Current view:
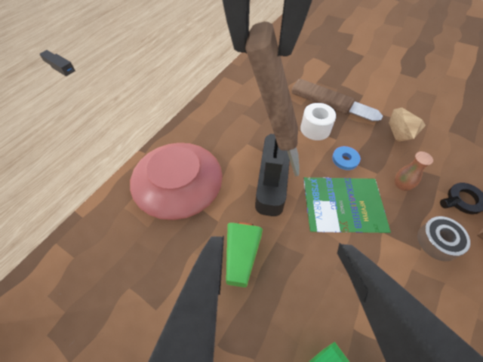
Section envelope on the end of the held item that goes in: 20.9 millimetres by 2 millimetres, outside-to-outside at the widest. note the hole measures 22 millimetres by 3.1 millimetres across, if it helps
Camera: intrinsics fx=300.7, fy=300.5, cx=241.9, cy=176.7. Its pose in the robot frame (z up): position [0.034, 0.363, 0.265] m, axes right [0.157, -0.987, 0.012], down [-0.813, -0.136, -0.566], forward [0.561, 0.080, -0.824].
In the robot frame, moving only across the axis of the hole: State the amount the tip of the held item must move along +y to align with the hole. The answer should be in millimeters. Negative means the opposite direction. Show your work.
Move right ≈ -22.2 mm, along [-0.09, -1.00, 0.00]
Move farther from the camera ≈ 30.5 mm, along [1.00, -0.09, 0.00]
y: -22.2 × -1.0 + 30.5 × -0.09 = 19.5 mm
So: 19.5

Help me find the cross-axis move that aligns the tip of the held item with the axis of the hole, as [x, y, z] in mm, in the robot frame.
[32.3, 19.4, 0.0]

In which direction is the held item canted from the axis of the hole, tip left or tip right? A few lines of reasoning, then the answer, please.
Tip at [298, 171]
50 mm back along its center line: [285, 126]
If it were straight, that would be at [311, 126]
The difference has a component of 25.1 px left
At about 1.54 px/mm, that's 25.1 / 1.54 = 16.3 mm
Its top leans asin(16.3 / 50) = 19° that way, so its tip points right
So: right

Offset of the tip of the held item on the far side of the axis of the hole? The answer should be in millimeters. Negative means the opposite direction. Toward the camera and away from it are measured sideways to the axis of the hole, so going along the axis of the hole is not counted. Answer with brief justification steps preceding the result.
Tip at [298, 171], hole at [276, 148]
Gap along the axis ≈ 13.9 mm
Pushed straight in, it lands at [295, 181]
Its miss has a component of 28.1 px closer to the camera
Scale that way ≈ 0.92 px/mm
Offset = 28.1 / 0.92 = 30.5 mm
So: -30.5

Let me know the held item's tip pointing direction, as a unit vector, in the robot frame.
[0.00, -0.33, -0.95]

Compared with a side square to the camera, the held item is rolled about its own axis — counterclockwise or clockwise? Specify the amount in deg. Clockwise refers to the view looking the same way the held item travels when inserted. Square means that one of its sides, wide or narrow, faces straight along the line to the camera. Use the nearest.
clockwise, 14°

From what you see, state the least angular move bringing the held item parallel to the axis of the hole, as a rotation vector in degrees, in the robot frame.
[19, 0, 0]

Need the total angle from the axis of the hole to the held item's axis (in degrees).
19°
